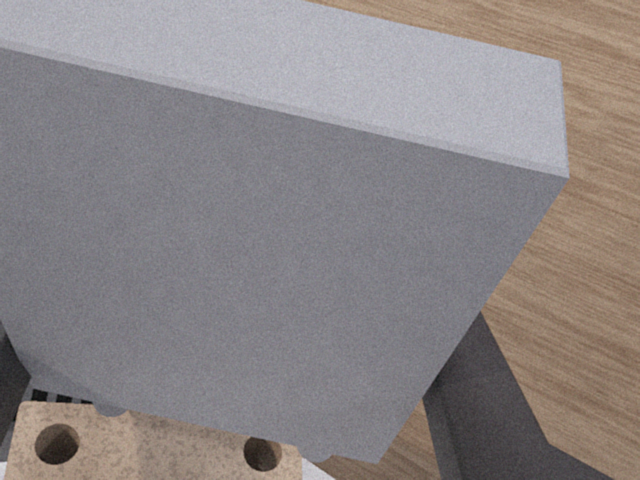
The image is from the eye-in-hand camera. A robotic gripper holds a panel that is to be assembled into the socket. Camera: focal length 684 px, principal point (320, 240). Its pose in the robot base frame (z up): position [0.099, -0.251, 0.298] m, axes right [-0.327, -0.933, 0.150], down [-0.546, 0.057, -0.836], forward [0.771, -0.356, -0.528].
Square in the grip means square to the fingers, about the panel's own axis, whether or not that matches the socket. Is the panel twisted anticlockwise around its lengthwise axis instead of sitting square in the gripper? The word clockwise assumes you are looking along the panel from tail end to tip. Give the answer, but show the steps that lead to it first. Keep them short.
Across its tip, its midline runs from (95, 395) to (333, 448)
Square in the fingers, that would run from (88, 421) to (334, 423)
So it's rolled about 12° clockwise
Answer: No
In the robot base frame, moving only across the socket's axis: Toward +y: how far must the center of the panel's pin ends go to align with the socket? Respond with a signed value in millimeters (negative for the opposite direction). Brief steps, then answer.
Move to the right ≈ -6.6 mm, along [-0.40, -0.90, -0.16]
Move away from the viewer ≈ -3.8 mm, along [0.84, -0.43, 0.33]
y: -6.6 × -0.9 + -3.8 × -0.43 = 7.6 mm
Answer: 7.6
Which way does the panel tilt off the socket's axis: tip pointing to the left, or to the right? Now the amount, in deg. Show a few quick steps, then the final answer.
Tip at (214, 422)
50 mm back along its center line: (226, 242)
If it were straight, that would be at (281, 244)
The difference has a component of 53.1 px to the left
At about 9.7 px/mm, that's 53.1 / 9.7 = 5.5 mm
Its tail end leans asin(5.5 / 50) = 6° that way, so its tip points to the right
Answer: 6° right
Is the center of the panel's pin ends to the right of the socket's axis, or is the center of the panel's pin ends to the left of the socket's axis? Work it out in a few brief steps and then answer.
Tip at (214, 422), socket at (163, 448)
Gap along the axis ≈ 6.9 mm
Pushed straight in, it lands at (208, 437)
Its miss has a component of 40.0 px to the right
Scale that way ≈ 6.03 px/mm
Offset = 40.0 / 6.03 = 6.6 mm
Answer: Right
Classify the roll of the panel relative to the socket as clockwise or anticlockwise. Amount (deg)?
12° clockwise
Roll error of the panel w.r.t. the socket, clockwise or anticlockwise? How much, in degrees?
12° clockwise
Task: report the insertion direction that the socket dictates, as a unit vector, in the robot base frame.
[0.37, 0.00, -0.93]
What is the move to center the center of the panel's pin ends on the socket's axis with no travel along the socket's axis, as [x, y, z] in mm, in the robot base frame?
[-0.5, 7.6, -0.2]
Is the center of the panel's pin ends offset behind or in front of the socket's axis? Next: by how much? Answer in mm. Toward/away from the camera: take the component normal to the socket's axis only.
3.8 mm behind
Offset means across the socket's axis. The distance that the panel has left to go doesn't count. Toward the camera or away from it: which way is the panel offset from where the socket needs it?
Away
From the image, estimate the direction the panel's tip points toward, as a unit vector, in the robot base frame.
[0.35, -0.11, -0.93]
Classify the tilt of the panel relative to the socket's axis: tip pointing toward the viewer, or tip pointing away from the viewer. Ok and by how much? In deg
2° away
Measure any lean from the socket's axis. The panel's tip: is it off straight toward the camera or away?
Away, by 2°.
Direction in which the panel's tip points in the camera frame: [-0.15, 0.58, 0.80]
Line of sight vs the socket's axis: 19°
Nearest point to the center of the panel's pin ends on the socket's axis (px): (167, 433)
